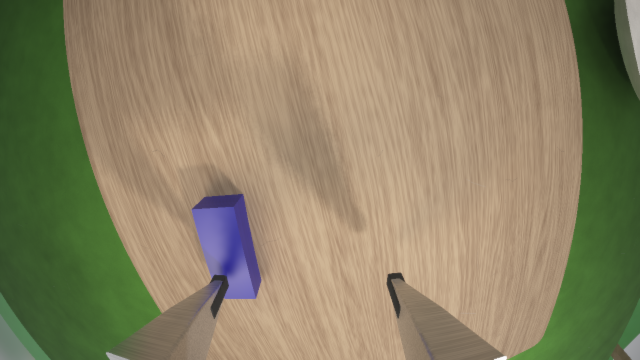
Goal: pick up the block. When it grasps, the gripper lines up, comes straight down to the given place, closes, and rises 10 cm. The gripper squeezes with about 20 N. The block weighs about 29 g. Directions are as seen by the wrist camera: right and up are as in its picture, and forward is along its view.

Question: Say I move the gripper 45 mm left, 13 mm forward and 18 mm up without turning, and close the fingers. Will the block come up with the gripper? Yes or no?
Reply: Yes
